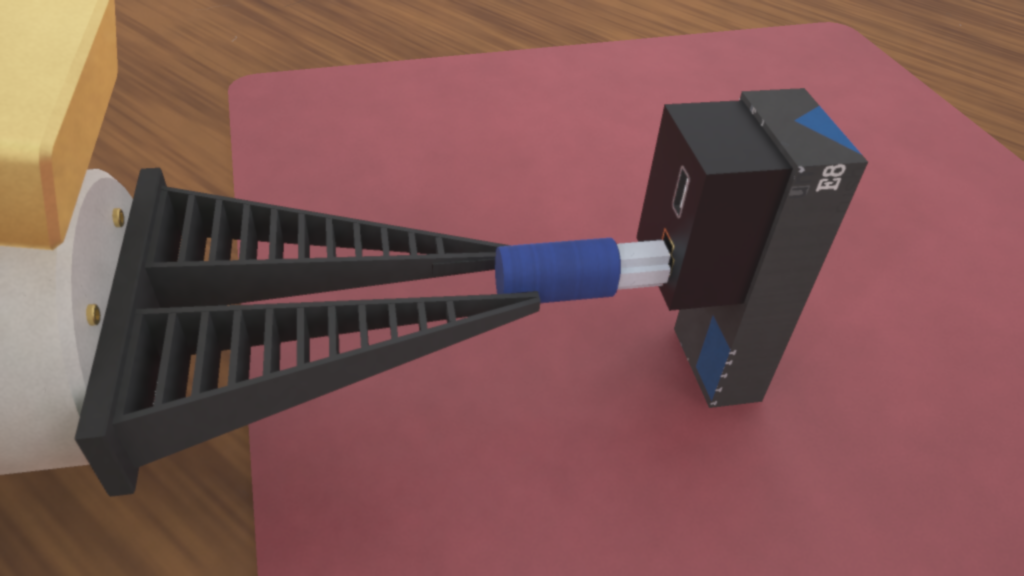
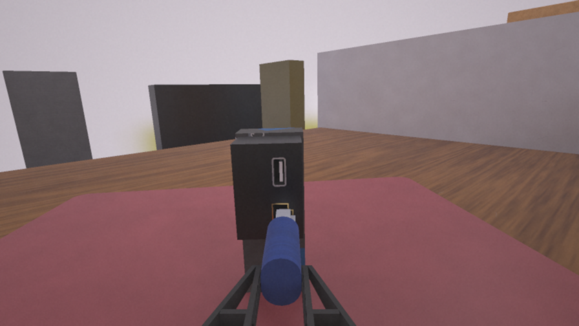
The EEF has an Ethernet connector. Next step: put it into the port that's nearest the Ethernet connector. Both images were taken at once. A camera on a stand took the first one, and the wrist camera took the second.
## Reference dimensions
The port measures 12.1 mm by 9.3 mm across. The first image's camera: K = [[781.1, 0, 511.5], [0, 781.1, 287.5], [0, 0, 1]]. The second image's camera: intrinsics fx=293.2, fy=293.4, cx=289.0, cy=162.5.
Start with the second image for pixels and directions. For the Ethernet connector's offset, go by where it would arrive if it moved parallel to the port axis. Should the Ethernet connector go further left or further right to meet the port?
left
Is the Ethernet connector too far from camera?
Yes
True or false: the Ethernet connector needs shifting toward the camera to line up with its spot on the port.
True
